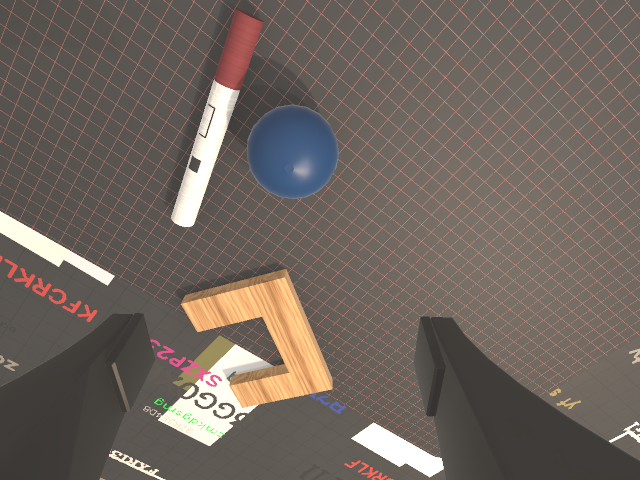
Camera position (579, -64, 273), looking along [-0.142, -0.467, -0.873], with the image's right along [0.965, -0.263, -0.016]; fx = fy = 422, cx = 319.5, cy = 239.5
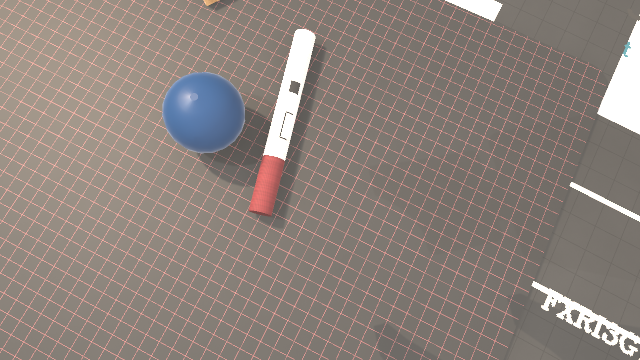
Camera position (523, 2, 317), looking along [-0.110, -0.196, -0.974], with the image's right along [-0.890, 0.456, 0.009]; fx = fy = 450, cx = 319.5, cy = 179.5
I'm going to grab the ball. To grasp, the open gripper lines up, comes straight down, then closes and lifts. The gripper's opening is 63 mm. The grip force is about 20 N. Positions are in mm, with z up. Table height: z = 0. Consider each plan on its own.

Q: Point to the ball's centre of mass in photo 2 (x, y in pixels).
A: (204, 113)

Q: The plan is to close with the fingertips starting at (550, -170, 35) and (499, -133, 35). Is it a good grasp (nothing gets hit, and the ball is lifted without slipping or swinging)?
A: No

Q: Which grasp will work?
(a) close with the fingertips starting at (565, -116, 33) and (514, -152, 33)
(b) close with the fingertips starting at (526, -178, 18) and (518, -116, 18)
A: (a)
